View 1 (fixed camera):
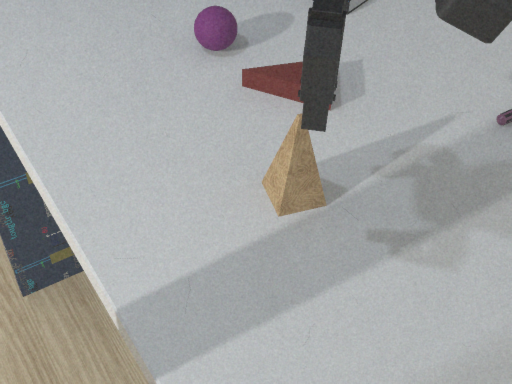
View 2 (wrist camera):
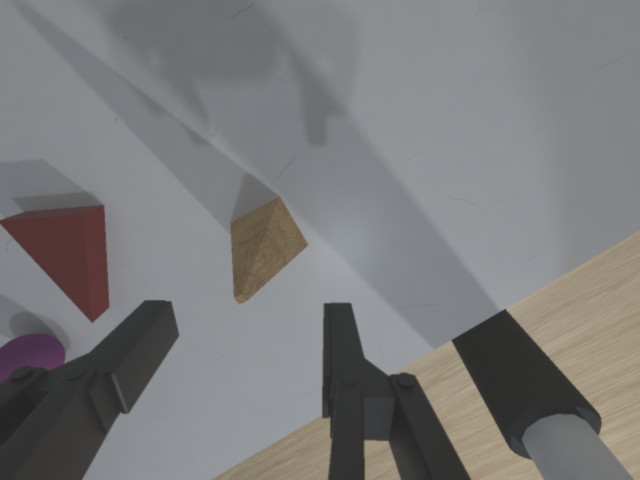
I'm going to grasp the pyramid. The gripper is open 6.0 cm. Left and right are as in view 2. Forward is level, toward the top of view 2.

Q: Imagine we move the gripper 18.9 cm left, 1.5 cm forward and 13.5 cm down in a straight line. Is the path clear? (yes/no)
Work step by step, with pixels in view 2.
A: Path of the gripper's tip: (249, 319) to (56, 194)
Height above the table: 11.9 cm to -1.6 cm
After 16.8 cm, a finger hits the triangular block at (46, 224).
Answer: no
